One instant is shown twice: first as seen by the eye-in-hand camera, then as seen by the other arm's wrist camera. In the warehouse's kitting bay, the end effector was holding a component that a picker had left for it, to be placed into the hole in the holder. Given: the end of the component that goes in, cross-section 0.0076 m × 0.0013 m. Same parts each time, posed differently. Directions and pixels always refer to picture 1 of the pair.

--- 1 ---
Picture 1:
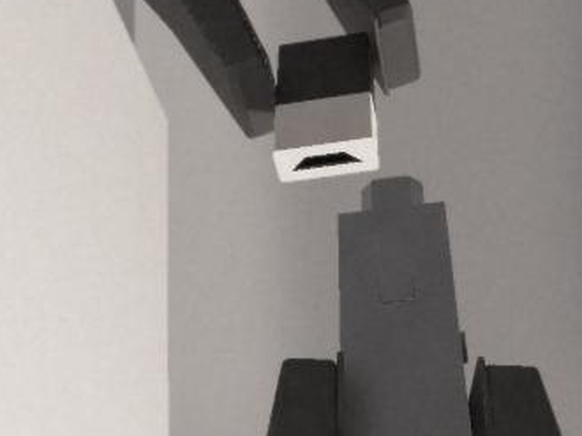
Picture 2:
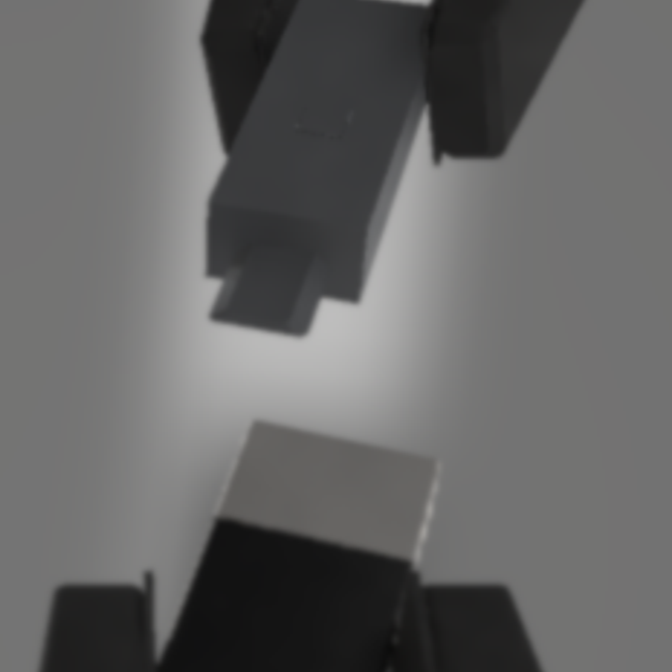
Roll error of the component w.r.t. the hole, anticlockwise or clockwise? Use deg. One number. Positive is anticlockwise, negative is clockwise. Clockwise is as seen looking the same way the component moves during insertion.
-1.3
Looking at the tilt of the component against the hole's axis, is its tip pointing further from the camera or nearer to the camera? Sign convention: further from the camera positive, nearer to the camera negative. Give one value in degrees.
0.4
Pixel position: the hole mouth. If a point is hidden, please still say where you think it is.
(325, 160)
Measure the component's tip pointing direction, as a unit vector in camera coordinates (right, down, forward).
[0.01, -0.75, 0.66]
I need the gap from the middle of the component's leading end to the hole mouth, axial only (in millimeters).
9.3

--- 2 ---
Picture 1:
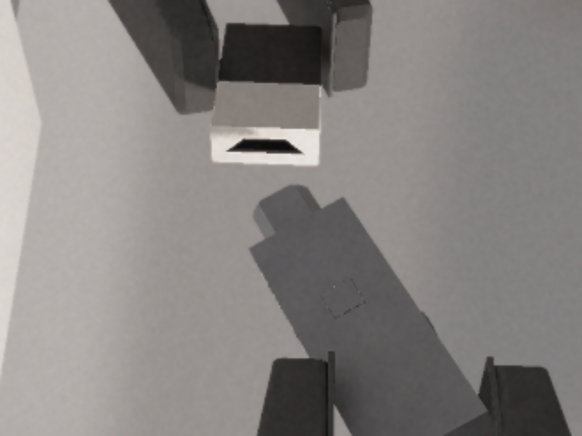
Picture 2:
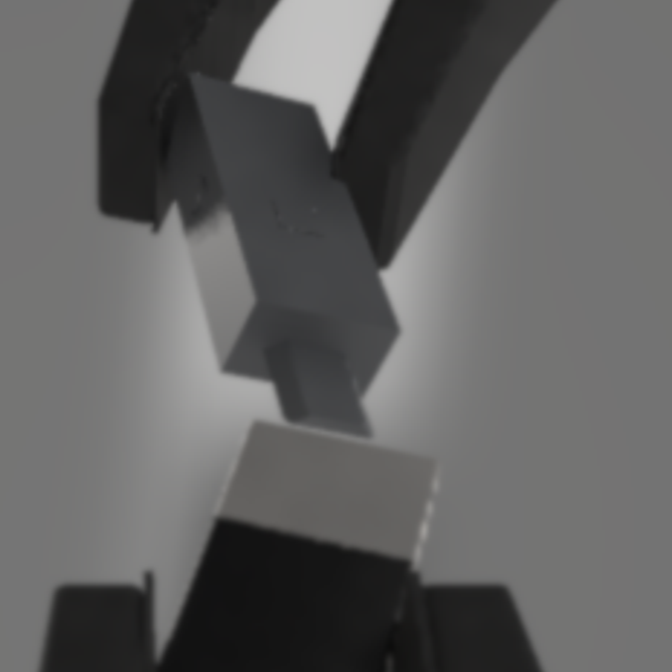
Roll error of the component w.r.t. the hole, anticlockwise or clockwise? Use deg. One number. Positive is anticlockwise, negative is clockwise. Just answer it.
19.0
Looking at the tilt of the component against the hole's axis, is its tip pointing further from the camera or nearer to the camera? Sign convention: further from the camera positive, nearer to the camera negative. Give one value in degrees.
-0.1
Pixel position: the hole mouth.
(265, 146)
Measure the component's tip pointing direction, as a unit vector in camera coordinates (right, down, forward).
[-0.40, -0.69, 0.60]
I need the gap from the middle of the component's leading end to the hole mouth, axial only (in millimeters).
6.5

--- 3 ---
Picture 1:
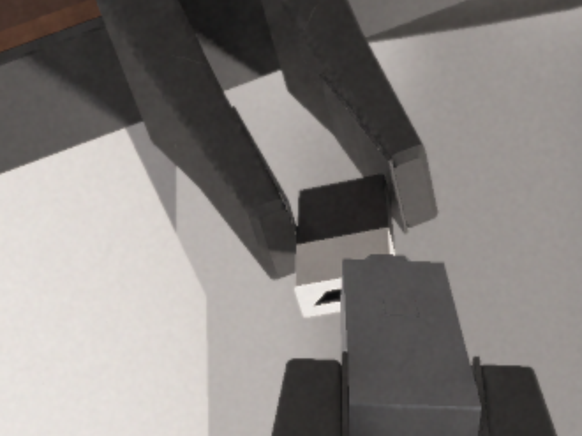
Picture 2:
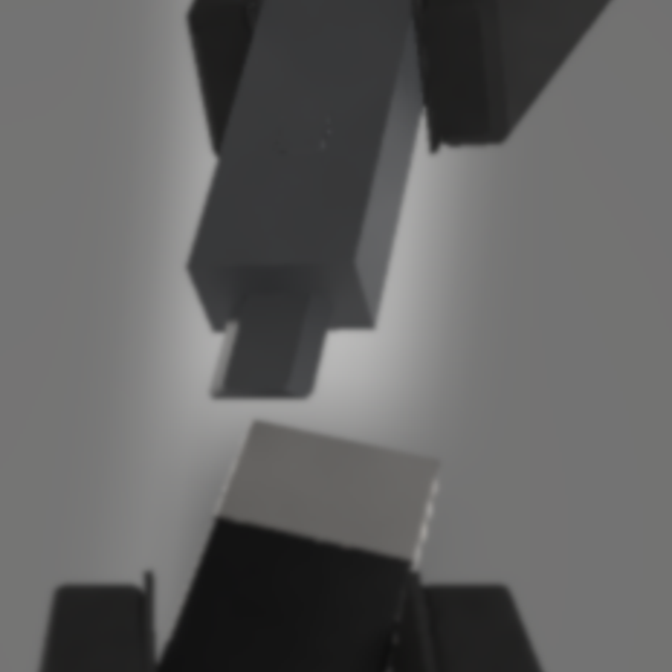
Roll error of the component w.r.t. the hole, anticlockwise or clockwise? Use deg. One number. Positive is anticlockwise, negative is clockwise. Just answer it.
-15.7
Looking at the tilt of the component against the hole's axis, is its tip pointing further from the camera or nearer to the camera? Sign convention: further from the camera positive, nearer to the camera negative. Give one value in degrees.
12.1
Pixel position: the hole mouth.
(346, 293)
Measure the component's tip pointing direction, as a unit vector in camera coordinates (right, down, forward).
[0.01, -0.46, 0.89]
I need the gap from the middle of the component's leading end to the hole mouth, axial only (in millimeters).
0.3

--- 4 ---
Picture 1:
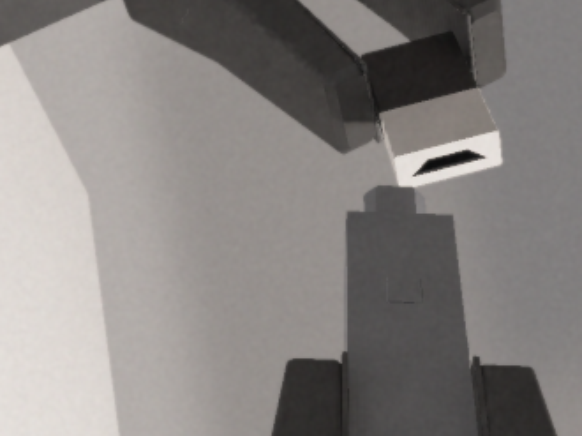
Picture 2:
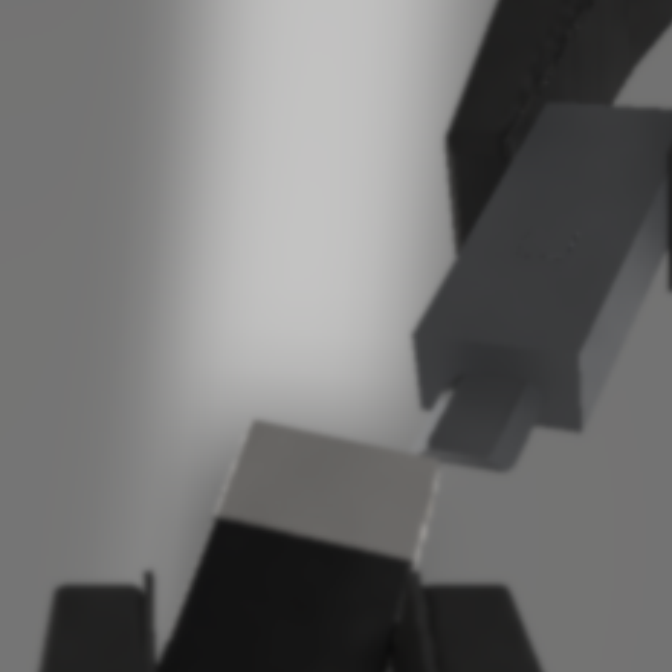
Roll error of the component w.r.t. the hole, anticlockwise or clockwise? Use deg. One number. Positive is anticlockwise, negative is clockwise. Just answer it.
-13.5
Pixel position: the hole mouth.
(448, 160)
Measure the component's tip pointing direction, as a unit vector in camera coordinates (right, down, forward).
[0.02, -0.72, 0.69]
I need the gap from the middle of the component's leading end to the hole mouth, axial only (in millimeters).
3.0

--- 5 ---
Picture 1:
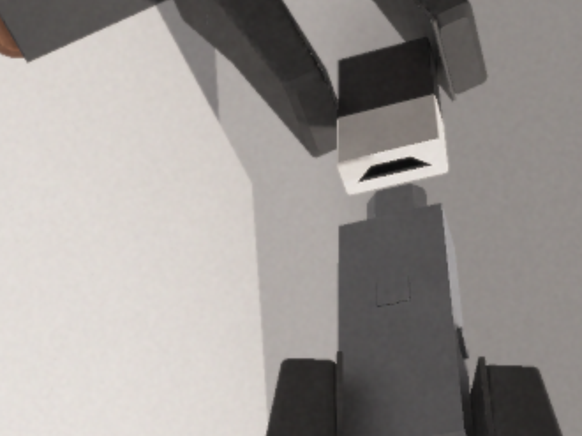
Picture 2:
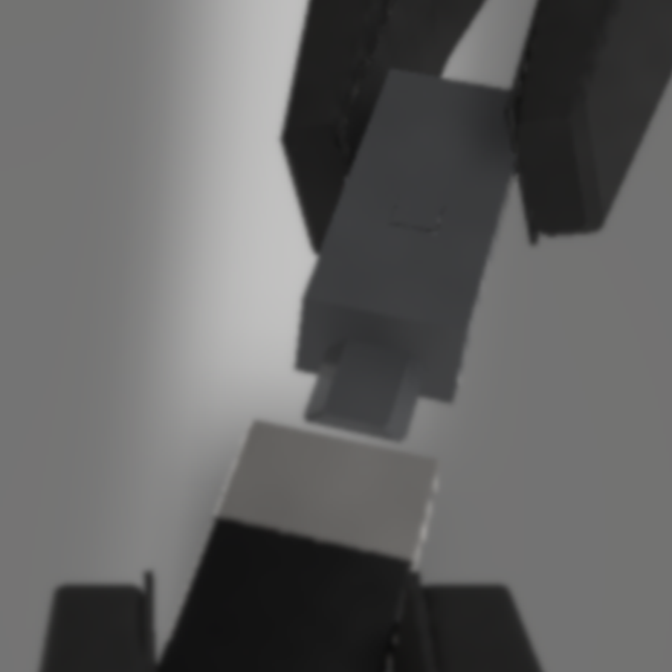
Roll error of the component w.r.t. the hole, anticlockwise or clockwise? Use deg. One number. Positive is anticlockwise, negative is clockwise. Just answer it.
0.0
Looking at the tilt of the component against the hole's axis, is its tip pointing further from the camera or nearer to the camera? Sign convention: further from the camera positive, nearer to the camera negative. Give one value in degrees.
-0.1
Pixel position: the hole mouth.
(392, 167)
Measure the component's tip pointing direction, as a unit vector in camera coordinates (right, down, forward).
[0.02, -0.72, 0.69]
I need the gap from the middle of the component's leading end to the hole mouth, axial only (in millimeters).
4.4
